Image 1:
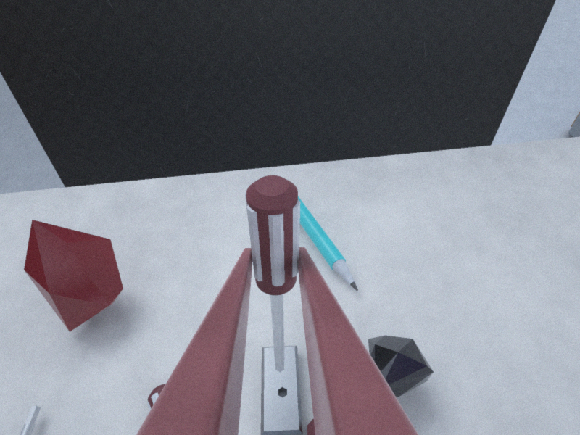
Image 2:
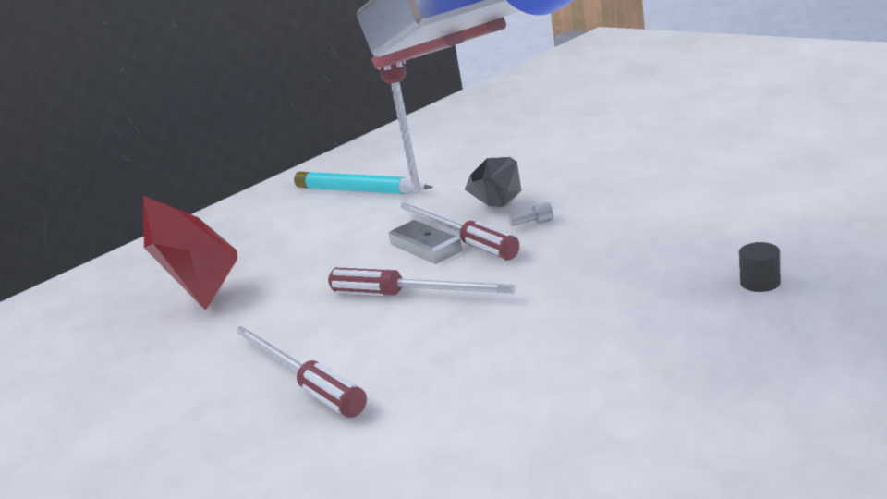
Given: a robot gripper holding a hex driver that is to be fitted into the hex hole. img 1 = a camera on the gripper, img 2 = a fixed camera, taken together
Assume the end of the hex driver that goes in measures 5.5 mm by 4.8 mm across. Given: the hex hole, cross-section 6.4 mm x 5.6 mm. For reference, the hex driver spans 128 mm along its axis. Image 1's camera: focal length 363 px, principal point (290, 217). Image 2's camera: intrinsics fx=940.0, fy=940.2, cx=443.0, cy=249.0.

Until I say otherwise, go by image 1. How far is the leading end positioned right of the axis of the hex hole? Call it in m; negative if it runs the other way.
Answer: -0.0007
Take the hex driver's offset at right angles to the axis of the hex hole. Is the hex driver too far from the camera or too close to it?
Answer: Too far from the camera, by 1.6 mm.
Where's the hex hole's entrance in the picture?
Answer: (282, 392)
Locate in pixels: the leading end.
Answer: (279, 367)
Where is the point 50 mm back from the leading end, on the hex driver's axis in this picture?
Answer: (277, 319)
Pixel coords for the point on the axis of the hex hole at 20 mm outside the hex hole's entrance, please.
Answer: (281, 378)
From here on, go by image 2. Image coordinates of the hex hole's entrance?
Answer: (427, 233)
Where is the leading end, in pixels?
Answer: (417, 192)
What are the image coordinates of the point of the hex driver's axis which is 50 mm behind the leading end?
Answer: (403, 122)
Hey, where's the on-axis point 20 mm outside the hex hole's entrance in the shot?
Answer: (422, 207)
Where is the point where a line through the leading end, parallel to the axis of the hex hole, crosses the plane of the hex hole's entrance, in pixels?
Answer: (425, 233)
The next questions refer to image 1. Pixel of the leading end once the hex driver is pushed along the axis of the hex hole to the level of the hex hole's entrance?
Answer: (281, 389)
